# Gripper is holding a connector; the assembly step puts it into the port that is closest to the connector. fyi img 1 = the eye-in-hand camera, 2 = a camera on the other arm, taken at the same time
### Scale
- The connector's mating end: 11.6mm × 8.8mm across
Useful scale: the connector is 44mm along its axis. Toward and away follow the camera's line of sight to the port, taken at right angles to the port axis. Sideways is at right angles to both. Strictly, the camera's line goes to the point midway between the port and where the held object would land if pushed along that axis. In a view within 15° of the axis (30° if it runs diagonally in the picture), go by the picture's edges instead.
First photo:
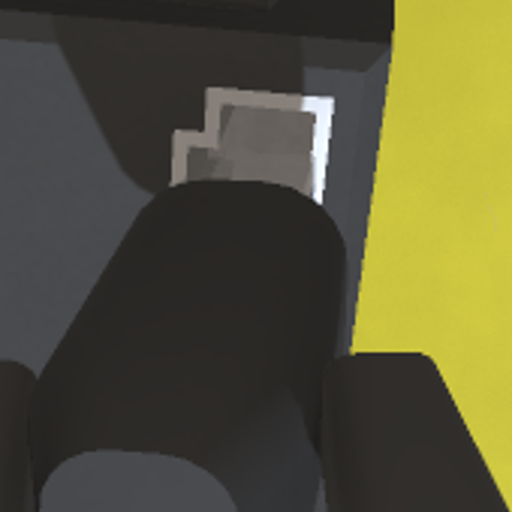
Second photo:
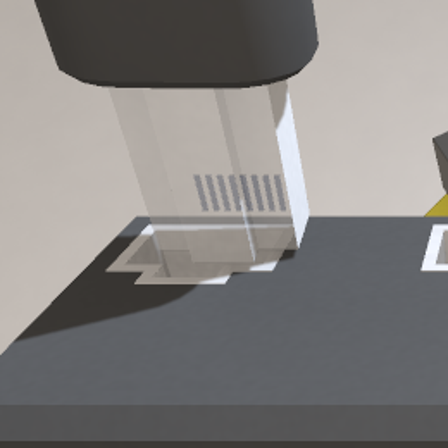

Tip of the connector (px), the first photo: [268, 228]
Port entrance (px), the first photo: [261, 188]
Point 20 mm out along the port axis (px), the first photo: [232, 287]
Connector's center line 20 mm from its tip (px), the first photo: [224, 344]
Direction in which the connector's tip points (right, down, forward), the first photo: [0.21, -0.53, 0.82]
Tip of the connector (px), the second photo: [238, 233]
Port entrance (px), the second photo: [207, 247]
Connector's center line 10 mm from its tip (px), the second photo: [211, 122]
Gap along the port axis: 0.9 mm
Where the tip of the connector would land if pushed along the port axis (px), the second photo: [240, 242]
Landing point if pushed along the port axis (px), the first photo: [269, 224]
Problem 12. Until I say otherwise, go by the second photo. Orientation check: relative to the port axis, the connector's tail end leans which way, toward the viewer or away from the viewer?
Toward
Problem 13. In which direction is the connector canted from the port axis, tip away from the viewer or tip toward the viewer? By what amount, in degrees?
4 degrees away
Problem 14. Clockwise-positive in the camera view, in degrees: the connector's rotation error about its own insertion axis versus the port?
-5°
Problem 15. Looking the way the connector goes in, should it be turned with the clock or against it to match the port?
With it
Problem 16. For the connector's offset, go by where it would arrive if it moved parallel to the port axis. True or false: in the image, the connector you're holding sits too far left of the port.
False
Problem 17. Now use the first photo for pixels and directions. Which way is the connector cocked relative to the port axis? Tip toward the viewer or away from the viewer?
Toward
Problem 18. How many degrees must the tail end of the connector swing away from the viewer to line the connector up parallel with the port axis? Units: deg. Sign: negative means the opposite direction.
-3
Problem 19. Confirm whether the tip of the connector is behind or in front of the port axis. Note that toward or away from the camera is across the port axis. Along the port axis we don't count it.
Behind
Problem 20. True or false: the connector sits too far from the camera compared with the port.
True
